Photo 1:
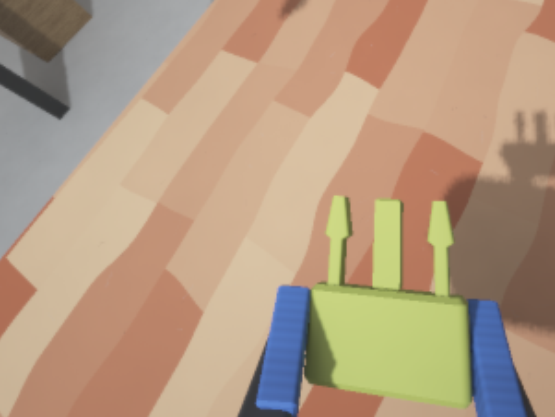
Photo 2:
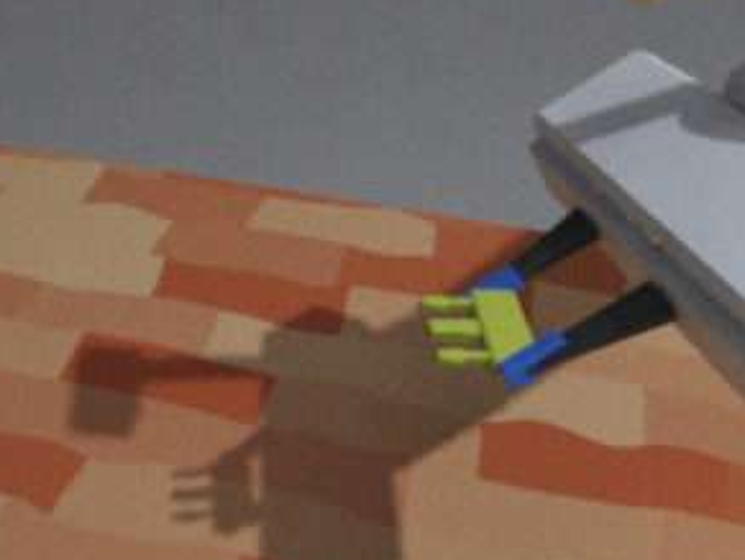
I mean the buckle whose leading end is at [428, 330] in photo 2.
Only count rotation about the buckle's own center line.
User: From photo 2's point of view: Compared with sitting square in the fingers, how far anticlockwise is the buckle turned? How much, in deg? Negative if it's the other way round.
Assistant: -15.1
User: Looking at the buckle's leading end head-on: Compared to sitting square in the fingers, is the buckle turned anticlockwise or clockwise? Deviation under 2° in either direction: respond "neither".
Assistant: Clockwise
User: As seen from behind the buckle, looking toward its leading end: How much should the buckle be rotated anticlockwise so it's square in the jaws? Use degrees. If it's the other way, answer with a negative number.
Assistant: -15.1
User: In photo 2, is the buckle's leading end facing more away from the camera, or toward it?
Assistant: Toward
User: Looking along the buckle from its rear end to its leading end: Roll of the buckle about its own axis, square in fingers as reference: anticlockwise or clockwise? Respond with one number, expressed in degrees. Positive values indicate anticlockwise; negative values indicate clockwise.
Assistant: +15.1
